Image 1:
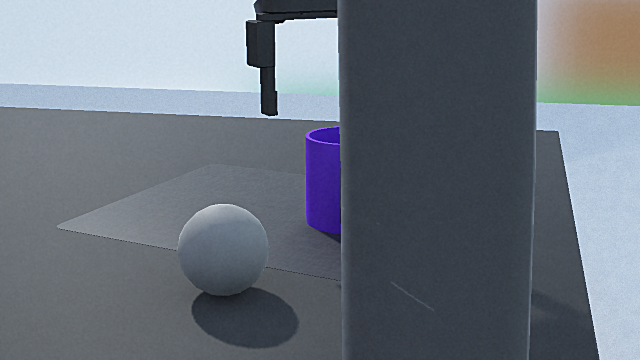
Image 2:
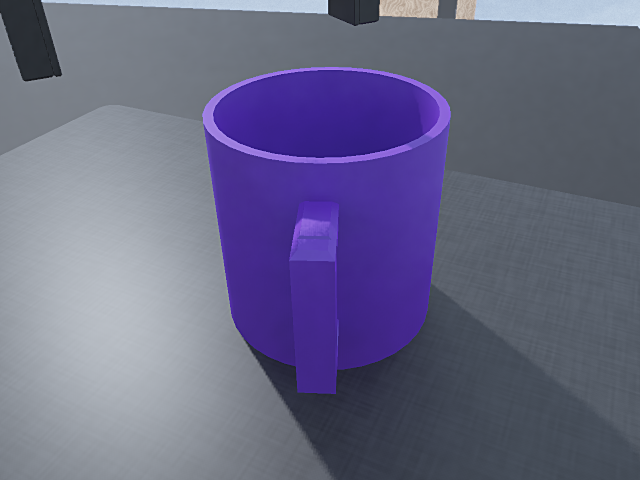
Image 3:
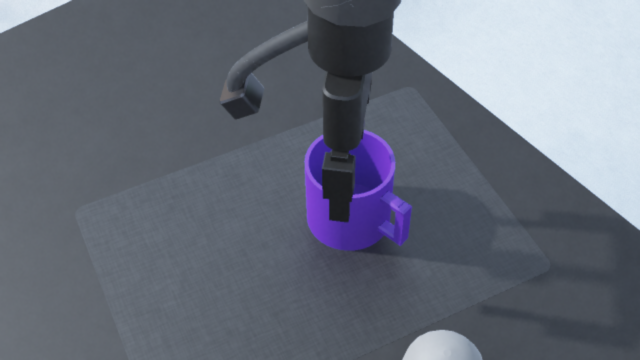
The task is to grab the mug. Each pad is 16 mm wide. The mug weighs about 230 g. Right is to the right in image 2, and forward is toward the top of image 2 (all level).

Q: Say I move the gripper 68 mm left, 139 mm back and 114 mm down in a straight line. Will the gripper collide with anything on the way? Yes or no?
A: Yes
